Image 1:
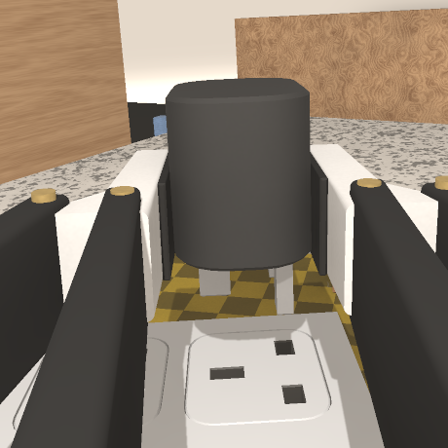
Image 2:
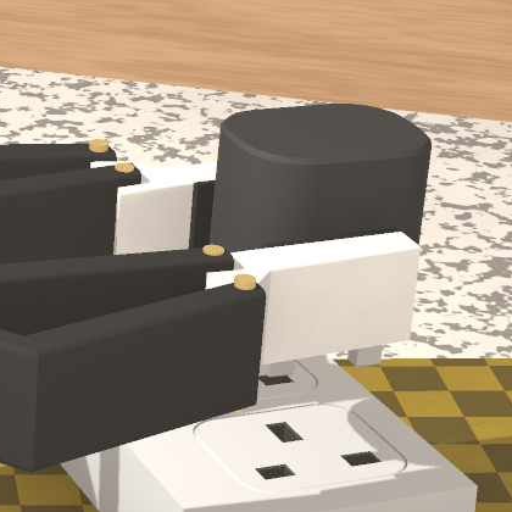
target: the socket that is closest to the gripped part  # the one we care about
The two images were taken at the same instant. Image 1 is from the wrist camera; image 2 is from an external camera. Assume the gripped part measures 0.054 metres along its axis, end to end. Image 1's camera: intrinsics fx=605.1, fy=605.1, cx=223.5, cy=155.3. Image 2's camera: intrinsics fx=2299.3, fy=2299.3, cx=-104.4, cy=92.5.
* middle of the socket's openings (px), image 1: (254,371)
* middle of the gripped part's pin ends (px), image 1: (243,292)
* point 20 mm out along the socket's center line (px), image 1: (250,305)
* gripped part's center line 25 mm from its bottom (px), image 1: (240,201)
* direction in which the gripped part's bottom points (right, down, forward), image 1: [0.04, 0.98, 0.21]
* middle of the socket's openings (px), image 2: (299,446)
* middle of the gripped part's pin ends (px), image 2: (301,350)
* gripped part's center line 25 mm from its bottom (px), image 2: (312,250)
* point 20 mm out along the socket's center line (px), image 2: (305,369)
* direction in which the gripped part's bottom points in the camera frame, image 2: [-0.04, 0.94, 0.33]
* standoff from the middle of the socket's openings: 24 mm
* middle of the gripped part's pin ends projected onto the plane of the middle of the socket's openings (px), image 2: (293,443)
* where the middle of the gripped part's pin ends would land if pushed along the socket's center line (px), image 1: (248,372)
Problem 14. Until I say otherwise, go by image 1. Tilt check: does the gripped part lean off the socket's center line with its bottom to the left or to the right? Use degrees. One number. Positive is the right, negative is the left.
-1
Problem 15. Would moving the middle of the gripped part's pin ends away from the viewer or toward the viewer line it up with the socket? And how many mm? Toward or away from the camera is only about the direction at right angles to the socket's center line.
1 mm away
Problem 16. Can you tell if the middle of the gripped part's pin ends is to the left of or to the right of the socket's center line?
left
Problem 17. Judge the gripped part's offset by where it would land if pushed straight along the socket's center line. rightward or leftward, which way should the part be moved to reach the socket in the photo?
rightward
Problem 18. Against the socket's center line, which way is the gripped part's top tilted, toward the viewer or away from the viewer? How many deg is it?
1° away
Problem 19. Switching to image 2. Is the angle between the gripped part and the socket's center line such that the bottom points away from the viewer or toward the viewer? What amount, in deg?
0°
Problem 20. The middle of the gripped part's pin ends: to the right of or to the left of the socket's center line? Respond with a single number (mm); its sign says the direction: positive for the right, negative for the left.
-1
